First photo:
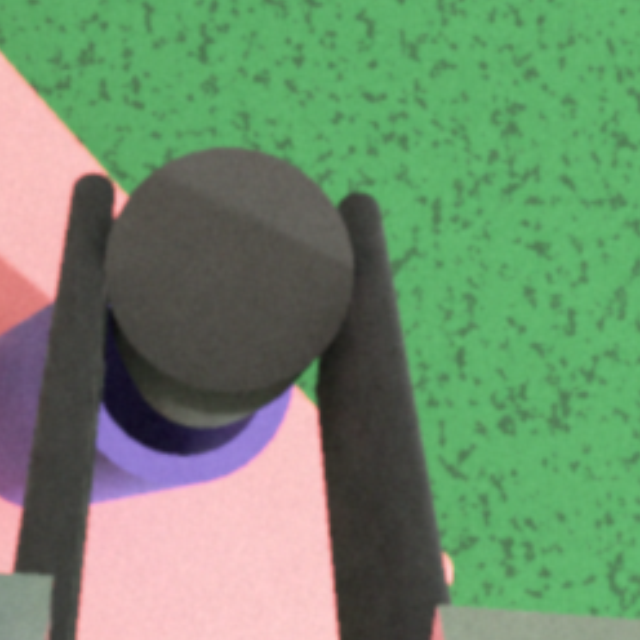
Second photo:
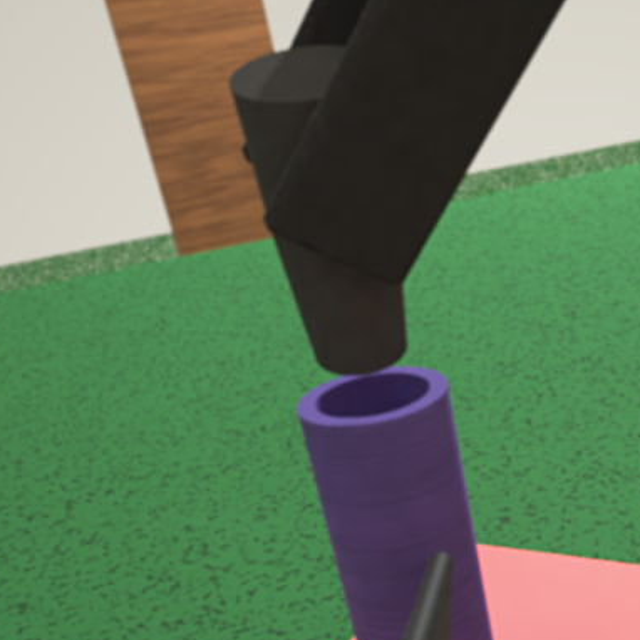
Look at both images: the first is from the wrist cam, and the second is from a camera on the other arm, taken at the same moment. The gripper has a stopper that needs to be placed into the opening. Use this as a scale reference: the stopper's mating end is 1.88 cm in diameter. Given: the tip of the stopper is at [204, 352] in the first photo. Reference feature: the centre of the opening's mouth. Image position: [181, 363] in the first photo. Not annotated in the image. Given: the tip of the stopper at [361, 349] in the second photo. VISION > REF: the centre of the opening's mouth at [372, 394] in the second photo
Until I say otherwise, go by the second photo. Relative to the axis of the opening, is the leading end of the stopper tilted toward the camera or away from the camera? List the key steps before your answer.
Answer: If it were straight, the stopper would be seen about 72° from end-on
It's seen about 58° from end-on
Its back end leans 72 - 58 = 14° toward the camera, so its leading end points away from the camera
Answer: away
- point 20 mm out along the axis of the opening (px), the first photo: [240, 339]
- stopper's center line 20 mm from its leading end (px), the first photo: [214, 318]
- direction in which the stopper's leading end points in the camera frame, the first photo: [-0.02, 0.24, 0.97]
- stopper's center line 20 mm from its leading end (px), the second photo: [337, 236]
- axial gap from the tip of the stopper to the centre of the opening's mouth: 7.9 mm
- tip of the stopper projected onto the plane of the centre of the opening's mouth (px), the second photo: [371, 394]
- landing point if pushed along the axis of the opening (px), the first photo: [181, 361]
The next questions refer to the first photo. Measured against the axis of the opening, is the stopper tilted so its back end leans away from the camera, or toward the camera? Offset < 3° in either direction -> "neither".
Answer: toward
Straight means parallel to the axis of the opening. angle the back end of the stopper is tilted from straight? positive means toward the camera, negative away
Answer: +13°
